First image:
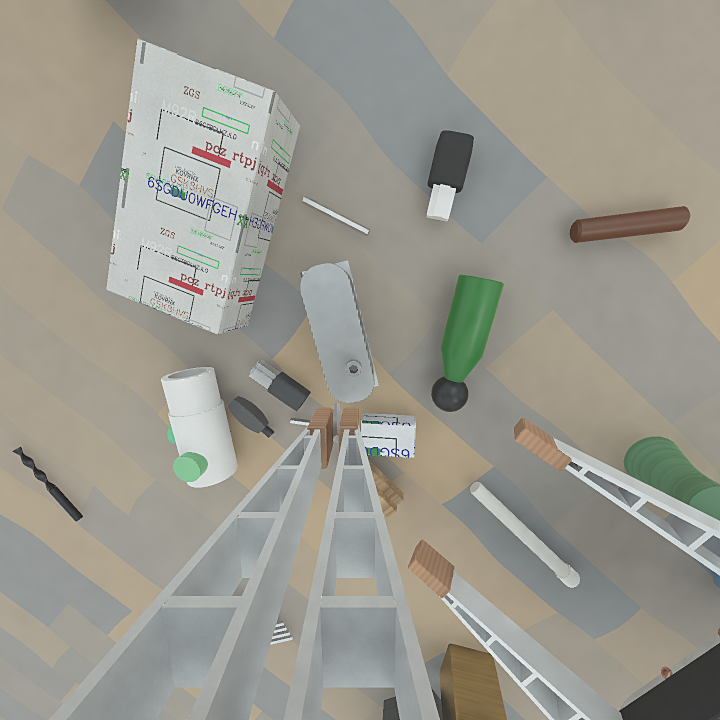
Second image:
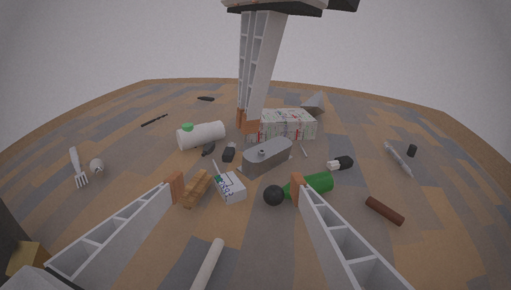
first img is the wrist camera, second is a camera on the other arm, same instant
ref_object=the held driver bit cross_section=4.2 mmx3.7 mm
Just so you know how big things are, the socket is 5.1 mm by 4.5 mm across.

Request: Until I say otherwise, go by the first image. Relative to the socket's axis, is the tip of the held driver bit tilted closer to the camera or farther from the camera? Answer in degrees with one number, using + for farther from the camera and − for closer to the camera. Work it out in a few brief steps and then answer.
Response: If it were straight, the held driver bit would be seen about 22° from end-on
It's seen about 19° from end-on
Its back end leans 22 - 19 = 3° closer to the camera, so its tip points farther from the camera
So: +3

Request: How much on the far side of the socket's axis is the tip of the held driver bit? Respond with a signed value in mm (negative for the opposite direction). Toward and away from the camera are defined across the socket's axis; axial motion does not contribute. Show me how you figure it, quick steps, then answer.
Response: The first image: tip at (336, 406), socket at (353, 369)
The second image: tip at (242, 148), socket at (261, 150)
Let g be the gap along the axis, d the offset away from the first image's camera, and s the offset to the right in the first image
s ≈ -4.1 mm
In the first image it looks 21.6 mm out along the axis: 0.25 g + 0.97 d + 0.05 s = 21.6
In the second image it looks -0.6 mm out along the axis: 0.81 g - 0.22 d - 0.54 s = -0.6
Solving: g = 2.5 mm, d = 21.8 mm
So: +21.8

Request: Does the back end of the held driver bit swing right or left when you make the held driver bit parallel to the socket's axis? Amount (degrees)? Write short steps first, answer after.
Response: Tip at (336, 406)
30 mm back along its center line: (336, 428)
If it were straight, that would be at (330, 429)
The difference has a component of 6.3 px right
At about 2.2 px/mm, that's 6.3 / 2.2 = 2.9 mm
Its back end leans asin(2.9 / 30) = 6° that way, so its tip points left
So: 6° left

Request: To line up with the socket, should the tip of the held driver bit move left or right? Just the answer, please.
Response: right

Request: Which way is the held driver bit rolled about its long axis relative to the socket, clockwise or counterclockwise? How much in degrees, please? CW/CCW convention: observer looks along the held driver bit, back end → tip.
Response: Can't tell exactly from this view: probably between 24° clockwise and 7° counterclockwise. I'd look again from closer, or from another side.
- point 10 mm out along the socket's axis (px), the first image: (352, 374)
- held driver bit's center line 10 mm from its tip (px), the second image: (244, 141)
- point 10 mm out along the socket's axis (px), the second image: (263, 143)
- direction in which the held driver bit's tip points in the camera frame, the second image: [-0.18, 0.76, 0.62]
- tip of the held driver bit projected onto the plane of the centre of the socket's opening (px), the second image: (242, 150)
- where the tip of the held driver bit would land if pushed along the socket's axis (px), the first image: (337, 404)

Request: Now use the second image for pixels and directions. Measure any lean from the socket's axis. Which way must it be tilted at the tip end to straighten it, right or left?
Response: right

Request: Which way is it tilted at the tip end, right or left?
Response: left
